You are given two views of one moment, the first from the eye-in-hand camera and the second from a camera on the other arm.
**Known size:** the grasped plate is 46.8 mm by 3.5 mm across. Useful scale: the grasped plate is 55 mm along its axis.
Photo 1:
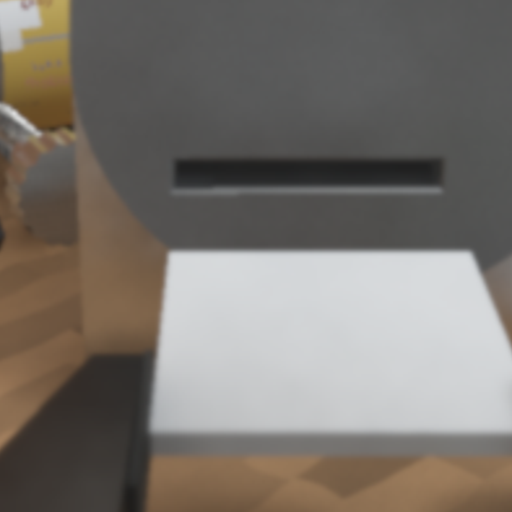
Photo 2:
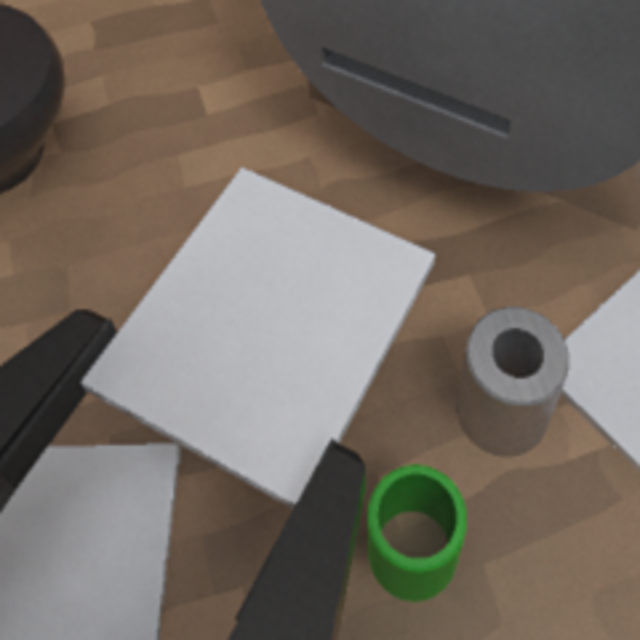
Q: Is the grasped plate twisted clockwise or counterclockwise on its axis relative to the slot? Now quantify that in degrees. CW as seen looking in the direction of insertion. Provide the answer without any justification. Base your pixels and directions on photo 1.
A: 0 degrees
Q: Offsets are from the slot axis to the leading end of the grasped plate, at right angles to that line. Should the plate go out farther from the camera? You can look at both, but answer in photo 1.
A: No
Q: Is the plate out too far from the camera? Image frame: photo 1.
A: Yes
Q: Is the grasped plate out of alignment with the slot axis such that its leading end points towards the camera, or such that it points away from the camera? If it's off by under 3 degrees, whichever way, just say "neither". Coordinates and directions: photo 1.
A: neither
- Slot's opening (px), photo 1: (307, 175)
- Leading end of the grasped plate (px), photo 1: (319, 262)
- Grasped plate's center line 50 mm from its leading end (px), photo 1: (344, 424)
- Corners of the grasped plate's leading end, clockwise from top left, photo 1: (169, 252), (470, 251), (468, 272), (170, 272)
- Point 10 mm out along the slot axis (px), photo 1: (310, 194)
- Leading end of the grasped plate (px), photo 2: (335, 213)
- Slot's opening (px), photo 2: (411, 91)
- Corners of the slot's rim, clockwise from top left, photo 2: (321, 48), (509, 121), (506, 136), (322, 64)
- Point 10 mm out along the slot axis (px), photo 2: (393, 120)
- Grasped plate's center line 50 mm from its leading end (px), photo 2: (202, 422)
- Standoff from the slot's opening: 38 mm
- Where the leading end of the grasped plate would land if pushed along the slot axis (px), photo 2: (411, 93)
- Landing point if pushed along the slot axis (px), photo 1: (307, 179)
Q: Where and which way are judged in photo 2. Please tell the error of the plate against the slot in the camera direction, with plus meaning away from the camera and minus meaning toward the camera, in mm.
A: +1 mm
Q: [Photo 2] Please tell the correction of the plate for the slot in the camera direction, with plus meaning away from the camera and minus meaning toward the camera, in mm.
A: -1 mm
